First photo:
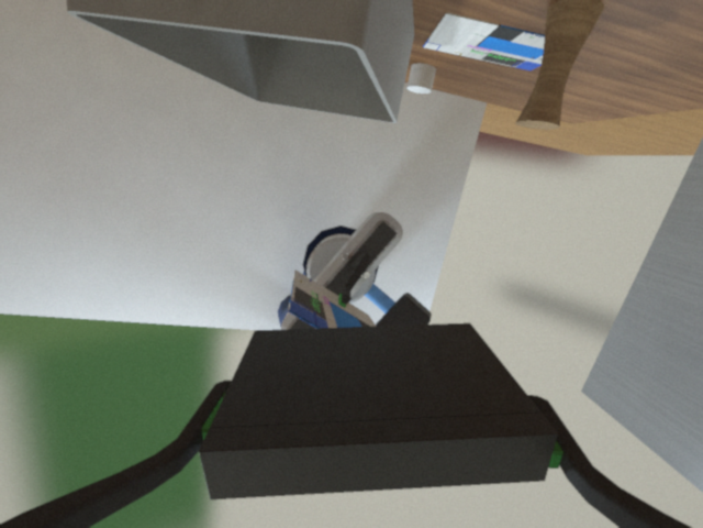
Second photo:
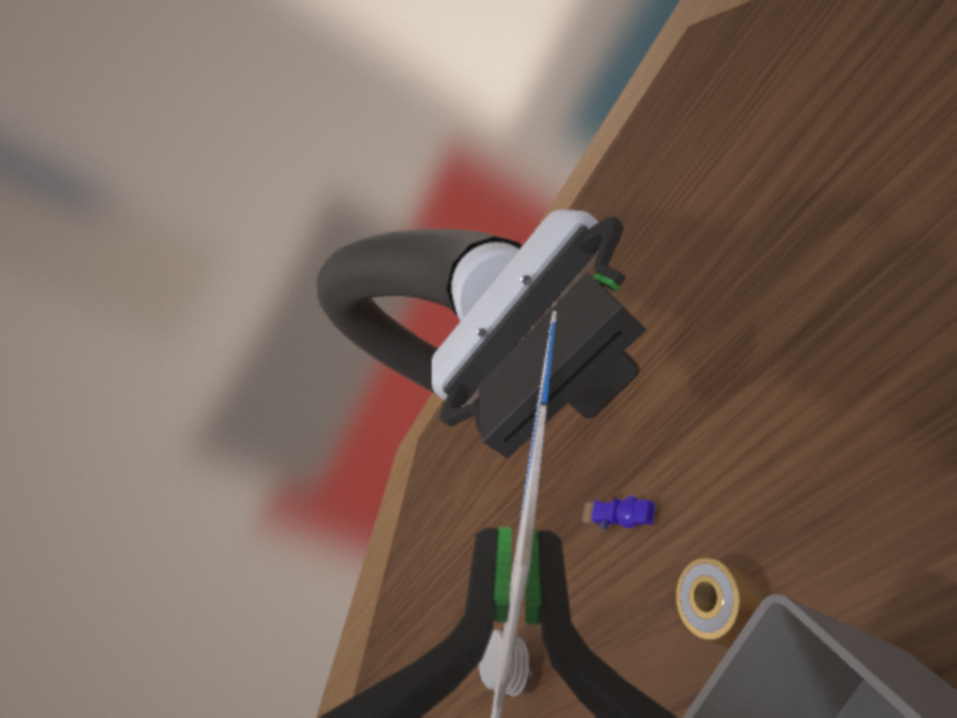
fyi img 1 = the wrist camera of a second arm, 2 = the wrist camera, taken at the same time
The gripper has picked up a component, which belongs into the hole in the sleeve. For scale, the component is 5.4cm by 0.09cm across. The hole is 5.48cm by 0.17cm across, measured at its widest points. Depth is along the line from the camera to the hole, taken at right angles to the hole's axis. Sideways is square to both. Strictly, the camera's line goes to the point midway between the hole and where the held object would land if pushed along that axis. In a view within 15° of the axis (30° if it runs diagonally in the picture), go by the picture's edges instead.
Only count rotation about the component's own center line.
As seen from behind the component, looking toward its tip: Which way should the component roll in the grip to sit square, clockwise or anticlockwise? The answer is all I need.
Anticlockwise
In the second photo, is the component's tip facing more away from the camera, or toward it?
Away
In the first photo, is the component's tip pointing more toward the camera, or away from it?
Toward
